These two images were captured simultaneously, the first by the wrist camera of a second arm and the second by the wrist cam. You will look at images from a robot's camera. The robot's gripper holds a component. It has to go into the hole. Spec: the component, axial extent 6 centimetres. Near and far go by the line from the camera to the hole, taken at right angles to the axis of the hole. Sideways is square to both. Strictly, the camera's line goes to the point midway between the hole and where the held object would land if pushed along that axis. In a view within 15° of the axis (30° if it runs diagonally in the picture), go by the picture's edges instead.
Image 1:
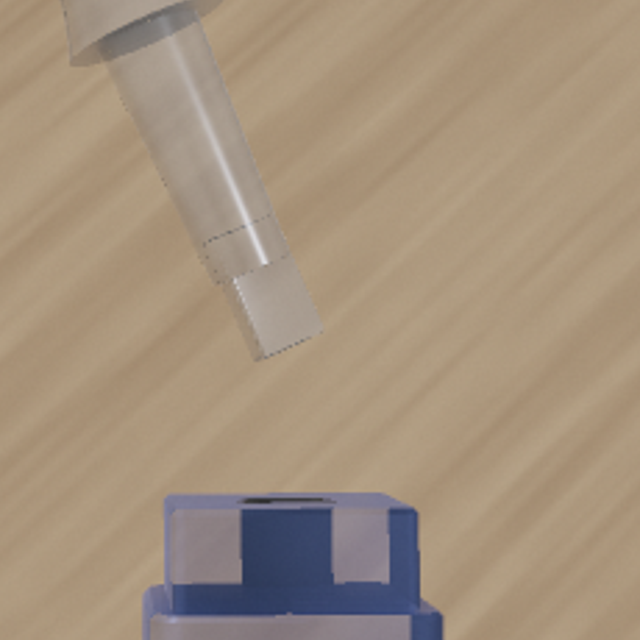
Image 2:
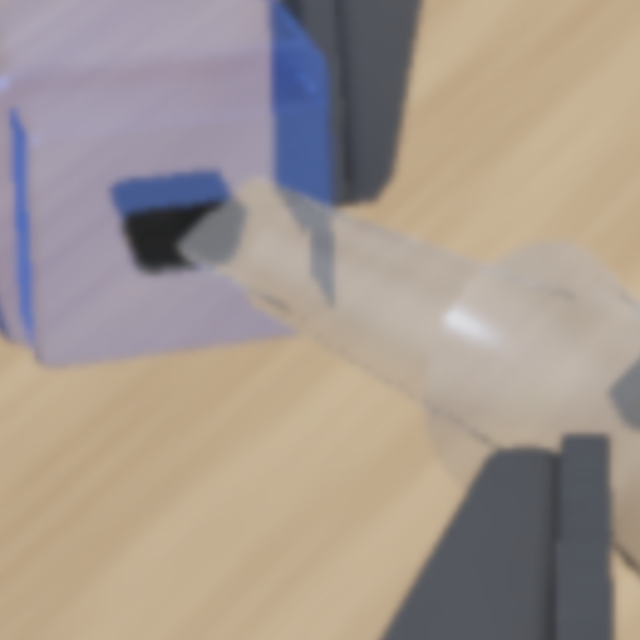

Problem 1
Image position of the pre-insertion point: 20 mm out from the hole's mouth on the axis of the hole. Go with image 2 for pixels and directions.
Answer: [262, 383]

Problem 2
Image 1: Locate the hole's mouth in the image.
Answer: [284, 500]

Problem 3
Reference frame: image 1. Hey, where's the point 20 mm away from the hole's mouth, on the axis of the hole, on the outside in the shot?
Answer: [281, 214]

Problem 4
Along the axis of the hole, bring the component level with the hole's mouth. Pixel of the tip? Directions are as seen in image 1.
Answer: [288, 506]

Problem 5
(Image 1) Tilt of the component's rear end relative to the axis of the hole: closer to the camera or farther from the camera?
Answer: closer

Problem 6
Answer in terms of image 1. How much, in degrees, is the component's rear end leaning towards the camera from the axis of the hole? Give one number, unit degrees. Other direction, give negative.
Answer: 3

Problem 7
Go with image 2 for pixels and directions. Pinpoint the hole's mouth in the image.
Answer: [185, 237]

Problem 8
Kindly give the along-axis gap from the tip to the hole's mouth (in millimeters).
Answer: 11 mm

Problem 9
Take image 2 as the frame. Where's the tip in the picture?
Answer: [226, 227]

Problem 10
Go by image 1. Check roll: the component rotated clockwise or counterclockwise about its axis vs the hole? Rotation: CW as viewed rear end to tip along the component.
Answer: counterclockwise

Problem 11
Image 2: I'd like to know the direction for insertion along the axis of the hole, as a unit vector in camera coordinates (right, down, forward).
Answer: [-0.33, -0.17, 0.93]

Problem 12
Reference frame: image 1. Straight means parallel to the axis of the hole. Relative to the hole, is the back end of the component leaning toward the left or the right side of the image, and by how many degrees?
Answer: Toward the left side, 23 degrees

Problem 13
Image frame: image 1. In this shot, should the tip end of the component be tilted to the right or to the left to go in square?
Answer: It should be tilted to the left.

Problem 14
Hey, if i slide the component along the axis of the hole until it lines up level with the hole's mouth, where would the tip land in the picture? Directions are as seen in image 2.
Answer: [187, 159]

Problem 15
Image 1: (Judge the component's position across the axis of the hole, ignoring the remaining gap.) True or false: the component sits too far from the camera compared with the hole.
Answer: False

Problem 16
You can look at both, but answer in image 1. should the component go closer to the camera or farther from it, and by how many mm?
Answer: farther from the camera, 4 mm

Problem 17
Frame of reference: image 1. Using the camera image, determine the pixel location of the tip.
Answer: [286, 348]

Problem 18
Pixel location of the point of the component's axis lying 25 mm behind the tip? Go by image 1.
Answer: [139, 12]

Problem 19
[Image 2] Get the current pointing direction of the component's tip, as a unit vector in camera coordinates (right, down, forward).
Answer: [-0.67, -0.13, 0.73]

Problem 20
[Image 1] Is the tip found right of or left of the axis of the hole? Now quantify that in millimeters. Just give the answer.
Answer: 0 mm

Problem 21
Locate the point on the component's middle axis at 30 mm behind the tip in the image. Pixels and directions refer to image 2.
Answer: [623, 413]

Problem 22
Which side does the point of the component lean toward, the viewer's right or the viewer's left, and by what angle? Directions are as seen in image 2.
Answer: The viewer's left, 21°

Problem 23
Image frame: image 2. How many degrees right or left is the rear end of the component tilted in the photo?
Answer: 21° right.
